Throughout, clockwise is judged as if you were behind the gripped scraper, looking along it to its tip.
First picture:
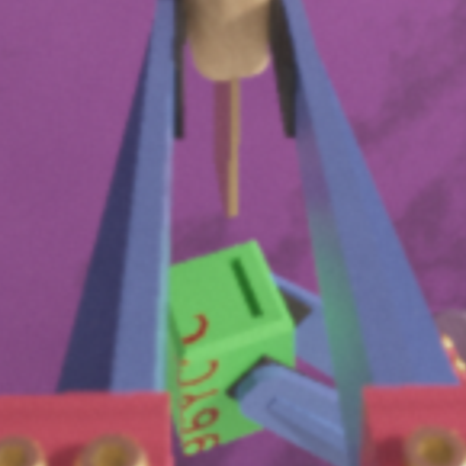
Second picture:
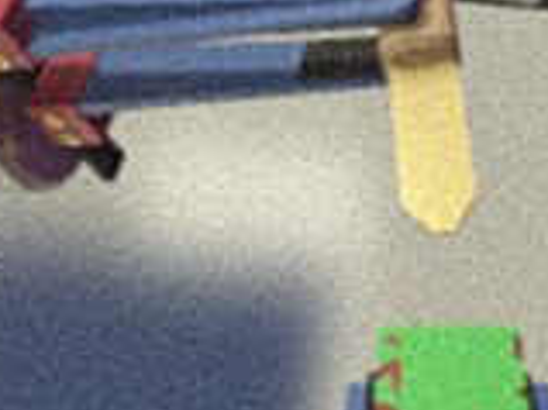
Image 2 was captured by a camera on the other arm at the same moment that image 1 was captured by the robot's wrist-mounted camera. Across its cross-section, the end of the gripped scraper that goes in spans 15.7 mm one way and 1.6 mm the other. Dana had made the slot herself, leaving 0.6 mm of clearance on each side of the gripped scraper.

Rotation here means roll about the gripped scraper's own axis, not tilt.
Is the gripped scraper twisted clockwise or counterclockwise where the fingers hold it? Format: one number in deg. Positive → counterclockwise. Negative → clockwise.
+11.5
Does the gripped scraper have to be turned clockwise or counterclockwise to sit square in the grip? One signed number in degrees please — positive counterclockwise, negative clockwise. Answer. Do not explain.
-11.5
